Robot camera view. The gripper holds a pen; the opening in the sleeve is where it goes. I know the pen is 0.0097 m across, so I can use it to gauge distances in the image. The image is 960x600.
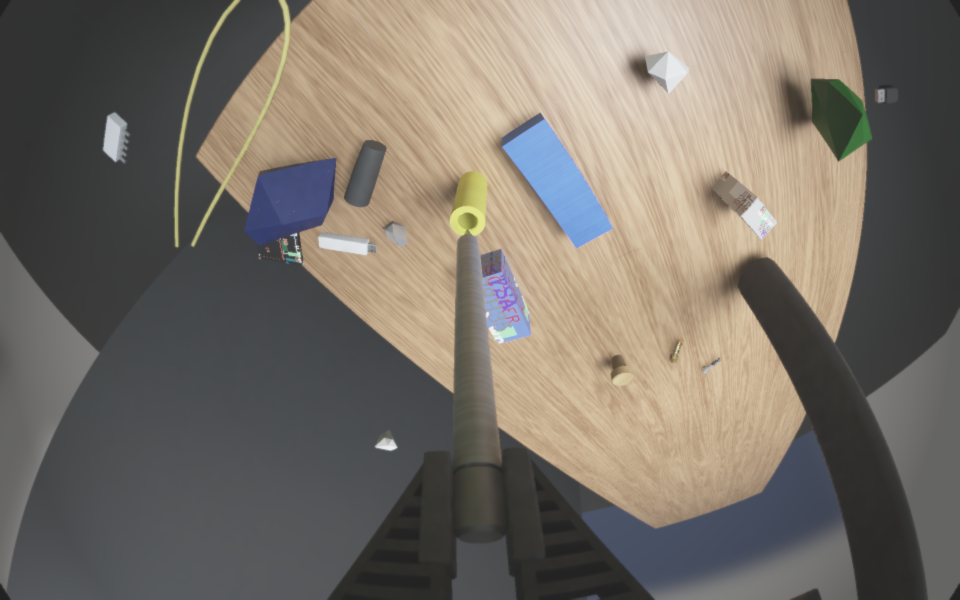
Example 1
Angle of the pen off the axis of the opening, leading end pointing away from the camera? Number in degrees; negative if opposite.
9
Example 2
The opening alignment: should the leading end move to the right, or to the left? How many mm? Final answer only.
left, 1 mm
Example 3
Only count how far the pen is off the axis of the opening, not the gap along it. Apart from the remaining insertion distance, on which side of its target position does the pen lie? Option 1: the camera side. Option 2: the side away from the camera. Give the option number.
1
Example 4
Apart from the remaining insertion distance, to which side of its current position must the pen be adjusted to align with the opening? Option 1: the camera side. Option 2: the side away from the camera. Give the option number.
2
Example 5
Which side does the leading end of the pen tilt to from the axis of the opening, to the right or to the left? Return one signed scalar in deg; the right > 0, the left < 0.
-4
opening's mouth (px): (467, 221)
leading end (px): (467, 230)
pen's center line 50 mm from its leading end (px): (469, 283)
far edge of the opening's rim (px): (466, 230)
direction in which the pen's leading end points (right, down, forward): [-0.05, -0.55, 0.83]
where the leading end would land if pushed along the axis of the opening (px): (469, 212)
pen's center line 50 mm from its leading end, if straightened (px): (458, 300)
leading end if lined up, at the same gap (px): (464, 240)
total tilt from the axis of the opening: 10°
